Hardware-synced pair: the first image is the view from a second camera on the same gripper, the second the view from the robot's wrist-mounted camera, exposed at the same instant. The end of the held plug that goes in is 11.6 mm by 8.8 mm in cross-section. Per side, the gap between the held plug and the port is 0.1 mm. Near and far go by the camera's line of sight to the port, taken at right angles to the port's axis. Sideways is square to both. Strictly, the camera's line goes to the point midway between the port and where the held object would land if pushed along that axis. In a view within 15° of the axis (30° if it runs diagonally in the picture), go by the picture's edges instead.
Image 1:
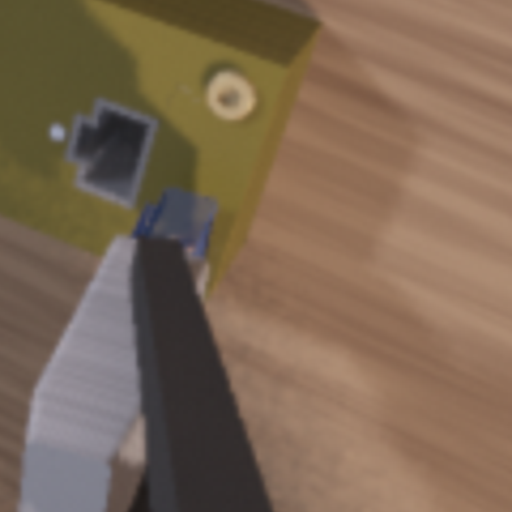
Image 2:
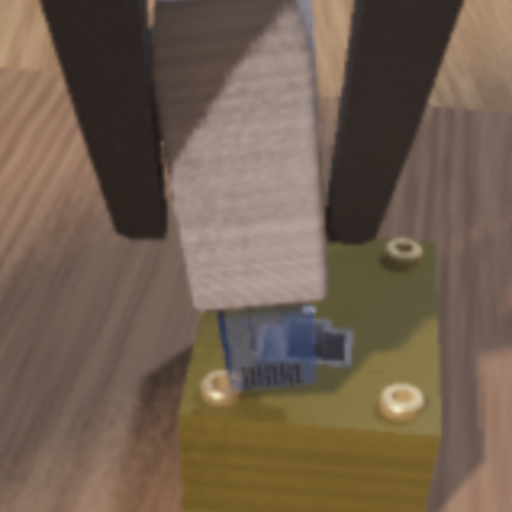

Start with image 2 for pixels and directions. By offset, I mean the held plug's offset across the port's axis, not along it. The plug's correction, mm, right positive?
4.3 mm

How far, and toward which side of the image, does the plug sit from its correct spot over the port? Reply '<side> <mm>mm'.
left 4.3mm

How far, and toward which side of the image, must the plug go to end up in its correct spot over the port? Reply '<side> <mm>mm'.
right 4.3mm

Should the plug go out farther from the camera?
Yes

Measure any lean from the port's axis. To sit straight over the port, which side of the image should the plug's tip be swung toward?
Left

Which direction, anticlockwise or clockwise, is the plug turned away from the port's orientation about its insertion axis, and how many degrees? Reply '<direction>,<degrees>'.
anticlockwise,5

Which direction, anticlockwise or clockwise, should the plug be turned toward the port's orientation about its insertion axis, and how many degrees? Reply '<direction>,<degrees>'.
clockwise,5

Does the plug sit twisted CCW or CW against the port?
It sits twisted 5° CCW.

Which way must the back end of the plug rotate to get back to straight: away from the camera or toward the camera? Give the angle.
Away from the camera, 5°

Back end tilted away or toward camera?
toward

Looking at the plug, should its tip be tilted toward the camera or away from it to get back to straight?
toward
